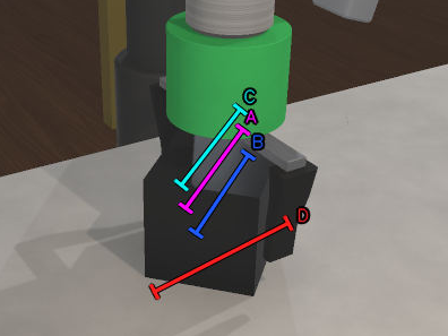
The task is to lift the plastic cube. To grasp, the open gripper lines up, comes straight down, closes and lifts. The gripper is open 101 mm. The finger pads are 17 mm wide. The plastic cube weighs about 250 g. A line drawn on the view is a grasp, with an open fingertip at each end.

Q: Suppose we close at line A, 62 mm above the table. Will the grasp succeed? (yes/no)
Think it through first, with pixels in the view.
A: Open fingertips: (185, 208) and (242, 129)
Way in: clear.
The fingers overlap it by 3 mm from their tips.
Width at the pads: 65 mm
Once gripped, the pads press on it head-on.
Weight: about 250 g
Center of mass: (214, 210), 0 mm horizontally from the middle of where it's gripped
The pads can hold that.
Answer: yes
